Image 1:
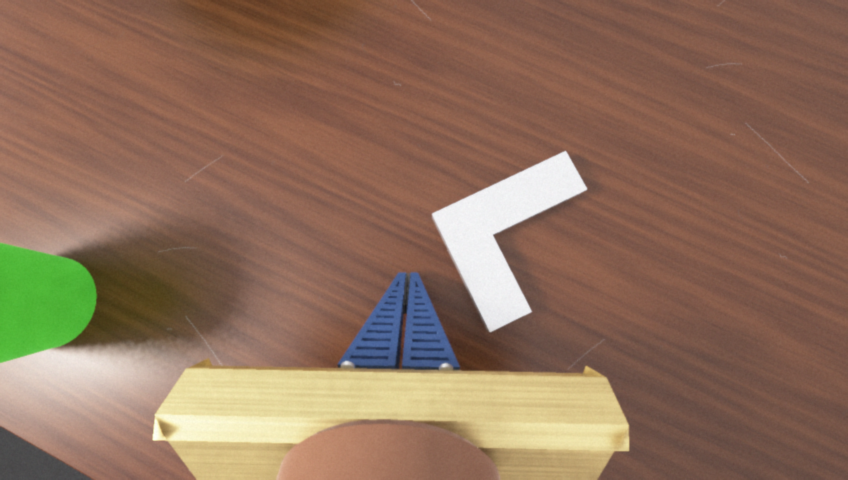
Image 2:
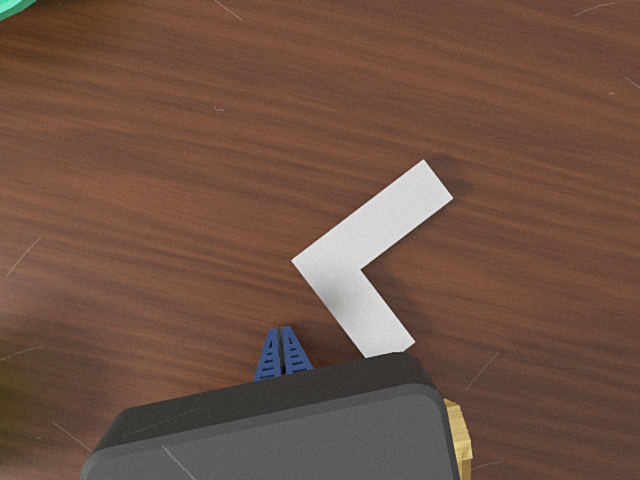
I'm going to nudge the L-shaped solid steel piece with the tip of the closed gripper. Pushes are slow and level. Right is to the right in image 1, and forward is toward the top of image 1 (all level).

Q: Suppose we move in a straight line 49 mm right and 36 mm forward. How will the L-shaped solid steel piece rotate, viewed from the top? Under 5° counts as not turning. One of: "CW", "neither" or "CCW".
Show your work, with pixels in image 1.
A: The push goes from [408, 277] to [499, 210].
In image 1, it goes mostly right.
The center of mass is at [501, 231].
The push's line passes above the center of mass.
Pushing right, above the center of mass, turns it clockwise.
Answer: CW
